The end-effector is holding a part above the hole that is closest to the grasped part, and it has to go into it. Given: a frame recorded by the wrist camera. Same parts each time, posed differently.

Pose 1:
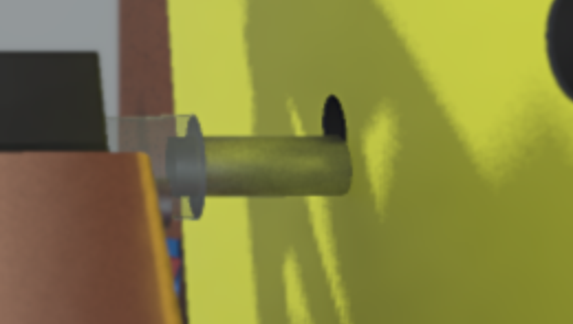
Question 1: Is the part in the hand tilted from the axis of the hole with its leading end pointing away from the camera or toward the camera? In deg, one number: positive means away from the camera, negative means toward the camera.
1

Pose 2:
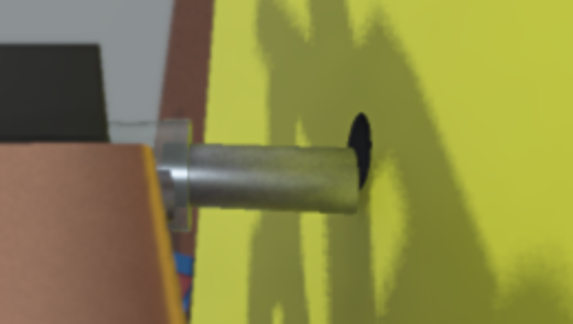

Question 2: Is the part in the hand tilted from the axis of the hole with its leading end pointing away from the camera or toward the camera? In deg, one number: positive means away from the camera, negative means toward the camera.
-11

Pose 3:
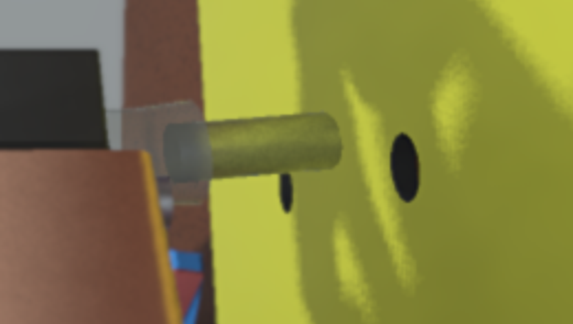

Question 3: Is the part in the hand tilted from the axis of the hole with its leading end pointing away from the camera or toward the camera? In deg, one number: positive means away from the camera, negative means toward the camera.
7

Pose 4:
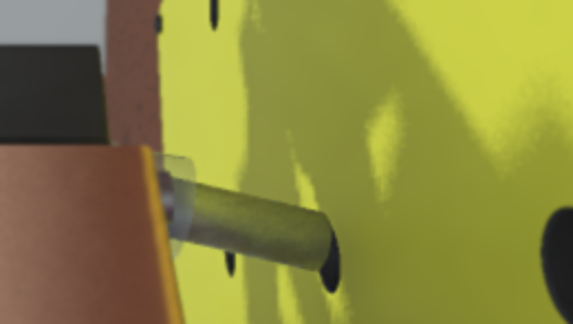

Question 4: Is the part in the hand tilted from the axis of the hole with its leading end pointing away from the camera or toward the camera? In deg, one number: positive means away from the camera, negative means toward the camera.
6

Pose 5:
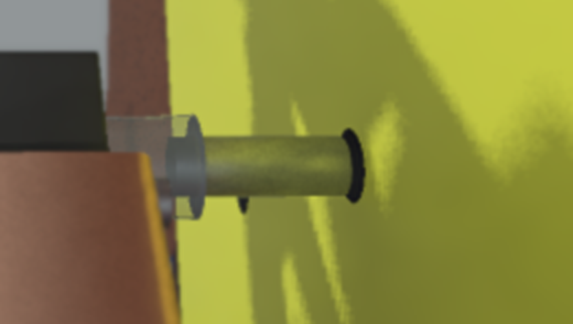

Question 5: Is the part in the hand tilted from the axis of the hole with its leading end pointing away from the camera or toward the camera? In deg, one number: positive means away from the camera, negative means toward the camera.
0

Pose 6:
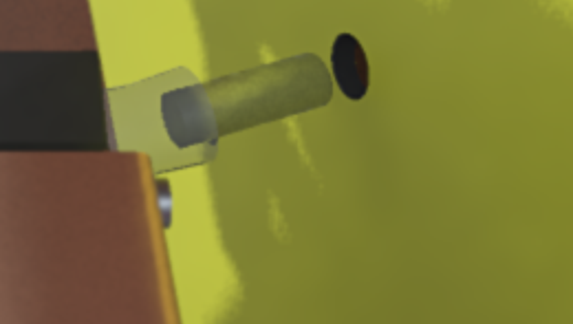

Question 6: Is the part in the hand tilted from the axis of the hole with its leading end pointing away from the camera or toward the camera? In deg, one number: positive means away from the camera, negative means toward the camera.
1

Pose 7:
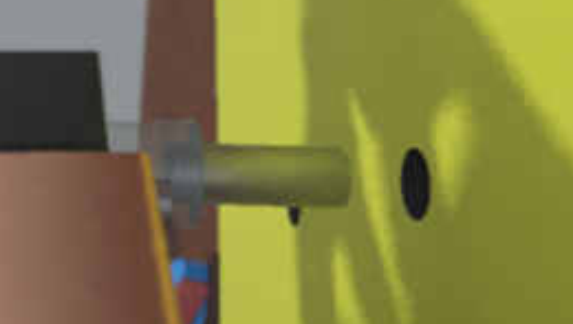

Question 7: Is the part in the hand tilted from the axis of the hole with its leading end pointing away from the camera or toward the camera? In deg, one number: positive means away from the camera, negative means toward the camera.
0

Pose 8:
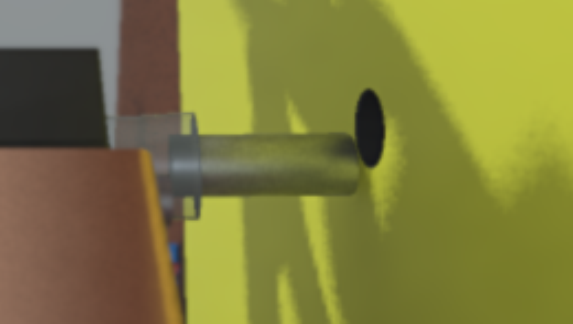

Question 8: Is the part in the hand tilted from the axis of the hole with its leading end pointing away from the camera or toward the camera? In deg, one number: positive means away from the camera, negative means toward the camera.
-5
